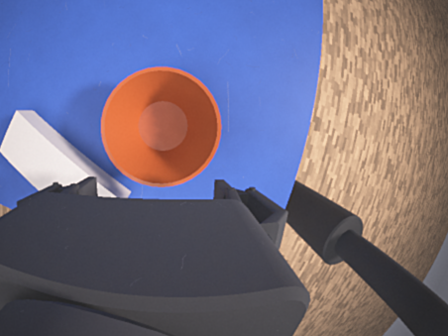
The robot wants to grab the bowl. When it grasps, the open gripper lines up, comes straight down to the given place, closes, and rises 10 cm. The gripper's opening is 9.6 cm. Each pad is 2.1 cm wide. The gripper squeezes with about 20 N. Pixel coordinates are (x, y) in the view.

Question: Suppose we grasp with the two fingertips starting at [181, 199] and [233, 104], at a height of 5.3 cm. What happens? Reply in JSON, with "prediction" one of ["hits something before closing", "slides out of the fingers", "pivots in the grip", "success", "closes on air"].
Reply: {"prediction": "closes on air"}
